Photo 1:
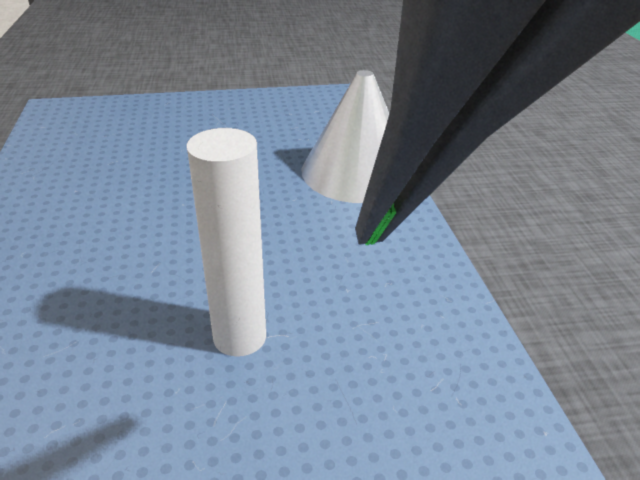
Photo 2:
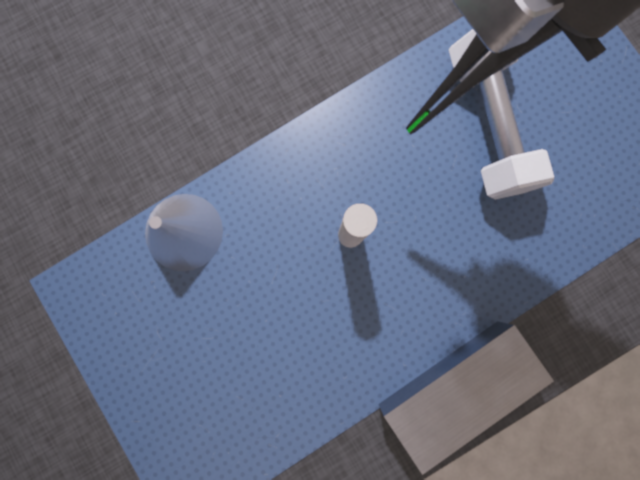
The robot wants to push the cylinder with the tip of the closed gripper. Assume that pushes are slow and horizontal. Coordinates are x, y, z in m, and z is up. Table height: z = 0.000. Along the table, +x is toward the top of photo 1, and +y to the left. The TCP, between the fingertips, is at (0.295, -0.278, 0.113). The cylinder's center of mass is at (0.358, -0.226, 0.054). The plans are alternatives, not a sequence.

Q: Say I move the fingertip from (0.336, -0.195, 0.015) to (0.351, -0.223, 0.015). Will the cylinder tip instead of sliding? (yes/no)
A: no

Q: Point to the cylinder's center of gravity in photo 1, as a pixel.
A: (232, 252)

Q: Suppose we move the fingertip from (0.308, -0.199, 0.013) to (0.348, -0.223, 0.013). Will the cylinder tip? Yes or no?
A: No
